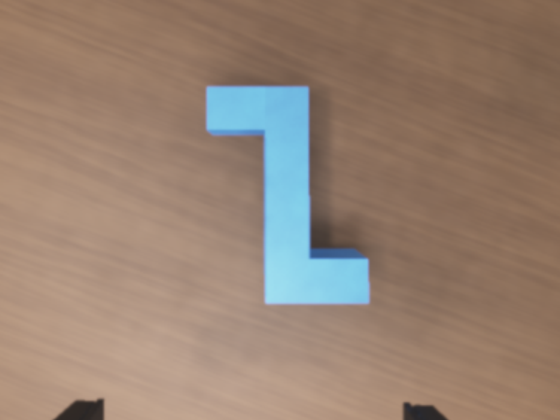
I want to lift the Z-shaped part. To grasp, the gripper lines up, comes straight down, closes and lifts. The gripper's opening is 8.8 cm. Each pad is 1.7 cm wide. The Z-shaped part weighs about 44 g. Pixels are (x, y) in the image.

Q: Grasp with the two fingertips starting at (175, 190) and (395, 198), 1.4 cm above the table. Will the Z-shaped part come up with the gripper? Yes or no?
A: Yes
